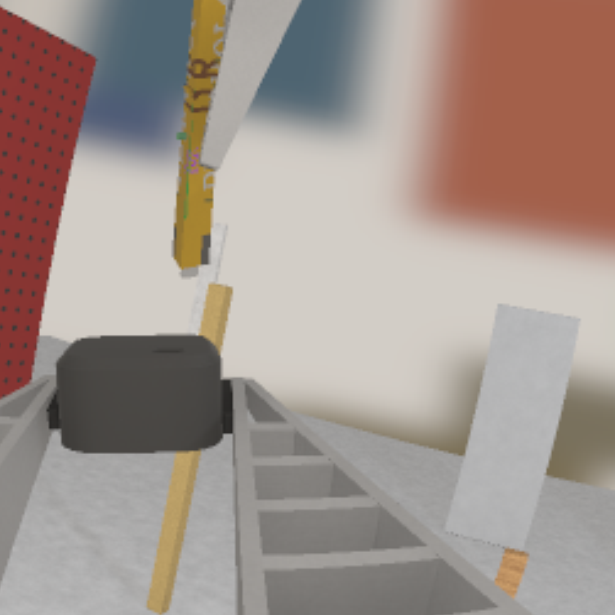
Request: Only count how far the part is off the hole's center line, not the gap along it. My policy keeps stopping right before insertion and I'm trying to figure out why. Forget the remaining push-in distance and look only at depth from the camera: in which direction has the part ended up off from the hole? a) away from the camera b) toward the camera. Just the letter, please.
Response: a
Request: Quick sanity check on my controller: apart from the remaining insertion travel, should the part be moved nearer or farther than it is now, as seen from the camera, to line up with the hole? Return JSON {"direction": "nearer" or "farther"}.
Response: {"direction": "nearer"}
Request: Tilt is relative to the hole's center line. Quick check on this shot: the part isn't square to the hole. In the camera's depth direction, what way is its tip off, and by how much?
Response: Away from the camera, 34°
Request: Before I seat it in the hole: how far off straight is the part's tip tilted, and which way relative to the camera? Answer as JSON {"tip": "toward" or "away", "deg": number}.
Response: {"tip": "away", "deg": 34}
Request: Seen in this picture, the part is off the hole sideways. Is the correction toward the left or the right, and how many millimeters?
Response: Toward the left, 4.6 mm
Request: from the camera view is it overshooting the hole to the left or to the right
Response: to the right
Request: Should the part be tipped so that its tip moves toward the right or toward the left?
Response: Its tip should move toward the right.
